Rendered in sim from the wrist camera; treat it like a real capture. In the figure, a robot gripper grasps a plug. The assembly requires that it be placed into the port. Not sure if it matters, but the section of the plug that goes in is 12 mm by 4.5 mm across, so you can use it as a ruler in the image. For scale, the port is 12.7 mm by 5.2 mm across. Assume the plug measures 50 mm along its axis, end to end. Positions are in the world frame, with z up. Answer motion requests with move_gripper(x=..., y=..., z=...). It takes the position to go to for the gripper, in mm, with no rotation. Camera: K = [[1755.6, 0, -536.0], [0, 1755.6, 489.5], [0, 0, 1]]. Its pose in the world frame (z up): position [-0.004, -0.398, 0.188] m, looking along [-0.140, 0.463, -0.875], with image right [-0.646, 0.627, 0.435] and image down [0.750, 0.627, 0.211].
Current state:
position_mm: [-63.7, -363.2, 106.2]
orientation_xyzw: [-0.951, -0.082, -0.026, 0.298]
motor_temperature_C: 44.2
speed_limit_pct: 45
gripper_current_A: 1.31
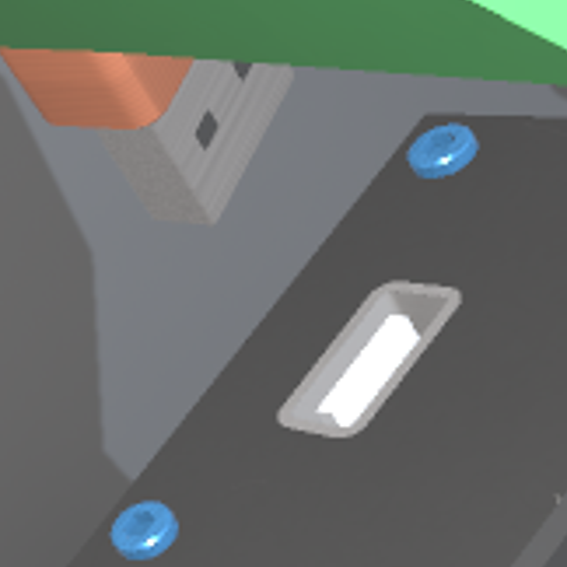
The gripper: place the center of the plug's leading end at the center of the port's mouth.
move_gripper(x=-67.0, y=-338.4, z=103.7)

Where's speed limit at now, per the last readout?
45%

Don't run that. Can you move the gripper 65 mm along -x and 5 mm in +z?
move_gripper(x=-128.7, y=-363.2, z=111.2)
